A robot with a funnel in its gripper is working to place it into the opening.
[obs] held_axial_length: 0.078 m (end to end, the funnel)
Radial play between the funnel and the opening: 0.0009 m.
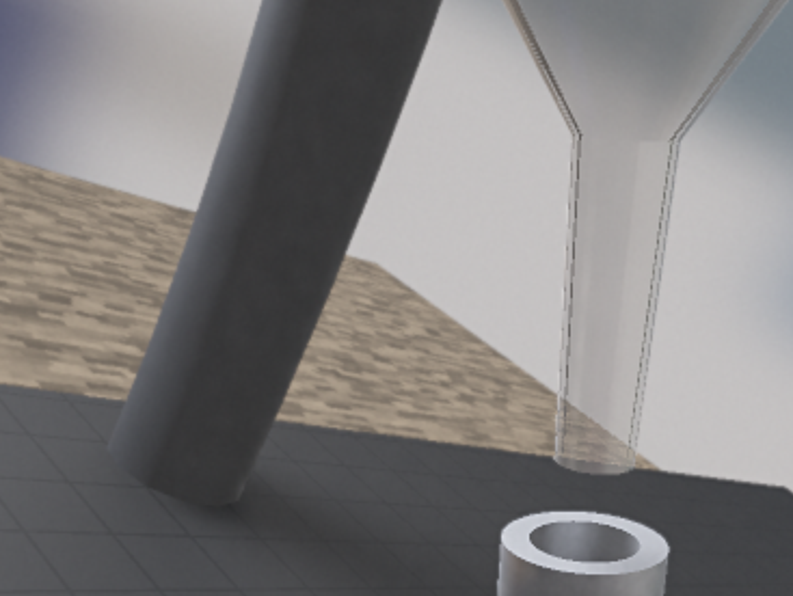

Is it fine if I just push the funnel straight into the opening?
Yes. It's lined up and straight, so push it straight in.
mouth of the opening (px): (584, 540)
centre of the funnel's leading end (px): (594, 461)
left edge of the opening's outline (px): (529, 536)
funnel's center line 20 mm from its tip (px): (610, 292)
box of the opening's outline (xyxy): [529, 520, 640, 562]
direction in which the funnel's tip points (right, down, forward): [-0.05, 0.94, 0.34]
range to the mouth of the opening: 14.8 cm
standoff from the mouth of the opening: 10.2 mm
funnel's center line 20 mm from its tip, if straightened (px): (608, 291)
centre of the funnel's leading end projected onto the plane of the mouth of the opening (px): (587, 541)
